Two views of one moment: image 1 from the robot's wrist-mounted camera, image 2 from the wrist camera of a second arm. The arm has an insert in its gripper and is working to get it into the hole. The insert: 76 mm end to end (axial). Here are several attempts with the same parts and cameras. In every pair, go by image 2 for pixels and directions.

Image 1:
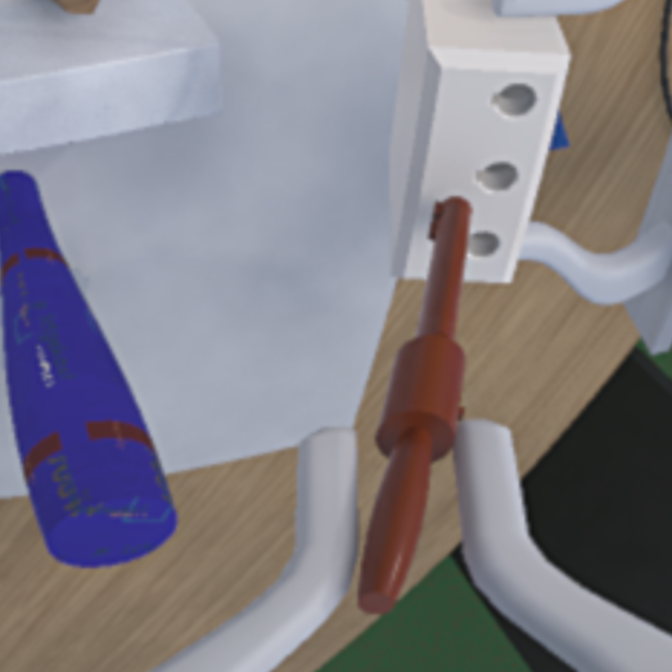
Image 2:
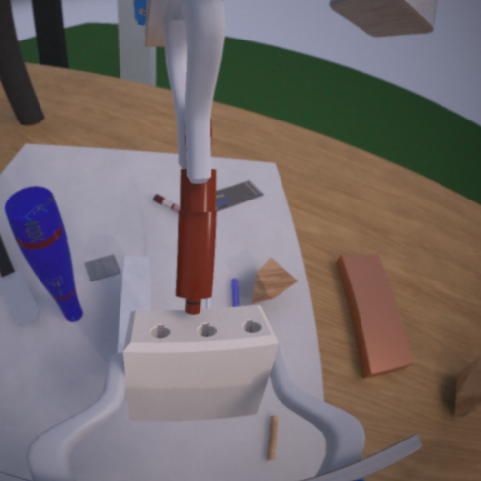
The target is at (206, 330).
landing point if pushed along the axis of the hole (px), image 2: (192, 319)
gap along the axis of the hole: 3.5 mm

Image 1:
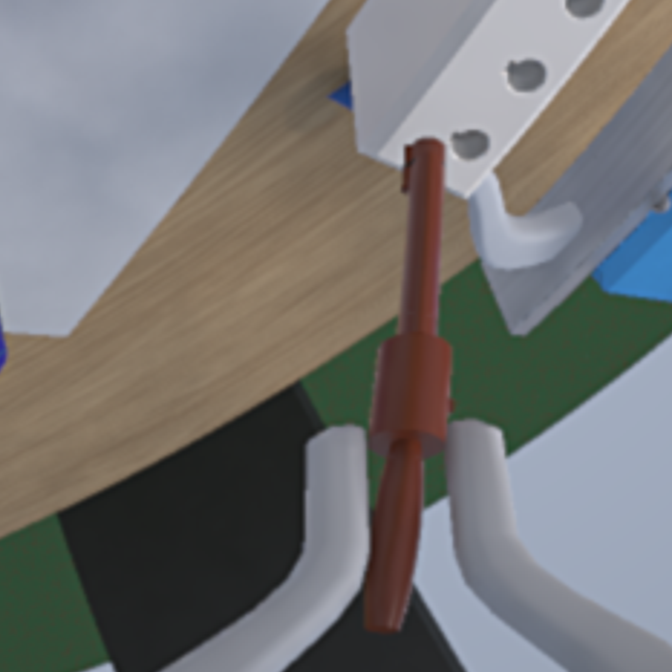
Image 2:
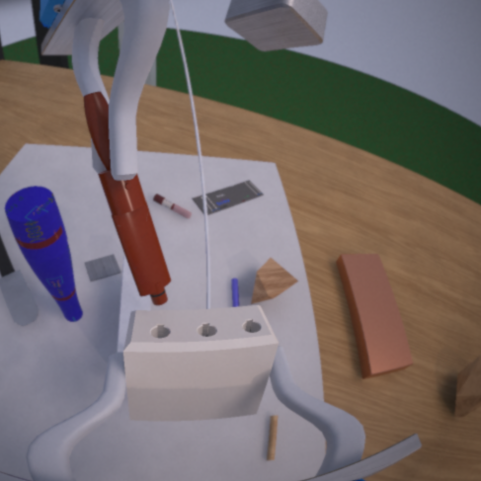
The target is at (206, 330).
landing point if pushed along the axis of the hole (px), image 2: (160, 315)
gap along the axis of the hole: 6.5 mm

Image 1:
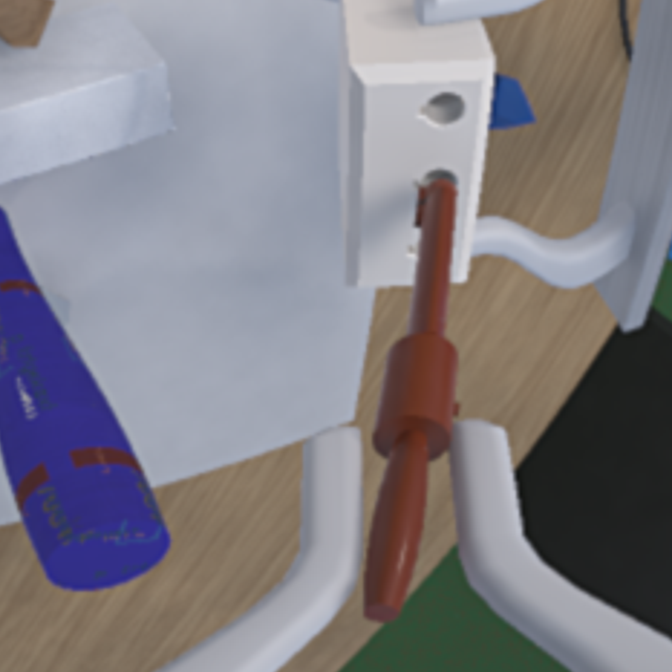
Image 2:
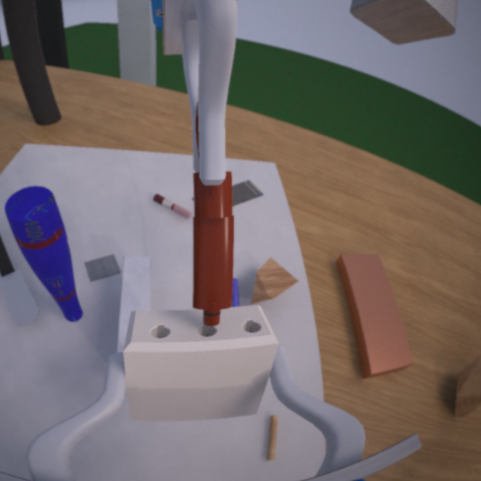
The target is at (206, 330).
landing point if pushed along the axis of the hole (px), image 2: (210, 330)
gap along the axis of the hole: 3.4 mm
